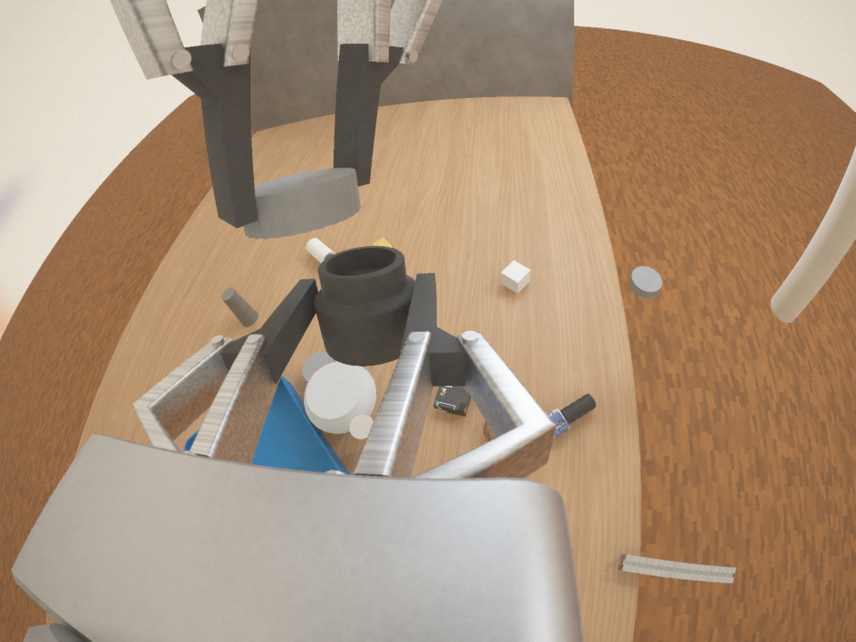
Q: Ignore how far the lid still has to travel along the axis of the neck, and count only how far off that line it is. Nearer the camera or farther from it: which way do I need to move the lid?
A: Farther from it.
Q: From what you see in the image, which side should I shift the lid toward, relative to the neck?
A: The right
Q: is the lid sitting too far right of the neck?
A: no
